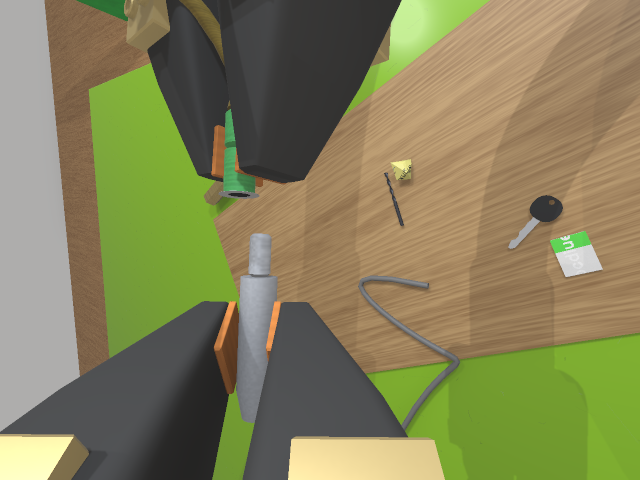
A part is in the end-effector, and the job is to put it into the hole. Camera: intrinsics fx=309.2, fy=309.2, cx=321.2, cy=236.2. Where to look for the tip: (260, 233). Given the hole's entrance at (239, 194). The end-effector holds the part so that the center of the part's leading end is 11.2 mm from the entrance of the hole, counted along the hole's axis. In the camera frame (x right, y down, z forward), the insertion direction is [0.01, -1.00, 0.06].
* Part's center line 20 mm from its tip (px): (258, 311)
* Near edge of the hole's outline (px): (239, 192)
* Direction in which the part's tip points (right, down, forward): [0.03, -1.00, 0.03]
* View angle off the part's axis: 88 degrees
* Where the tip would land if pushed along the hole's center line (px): (261, 191)
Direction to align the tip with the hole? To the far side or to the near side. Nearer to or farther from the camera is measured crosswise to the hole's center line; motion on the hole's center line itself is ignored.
Far side
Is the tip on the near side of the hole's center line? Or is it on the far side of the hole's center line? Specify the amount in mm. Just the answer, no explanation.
Near side, 6.6 mm
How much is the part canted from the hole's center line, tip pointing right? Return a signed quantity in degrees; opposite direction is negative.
+1
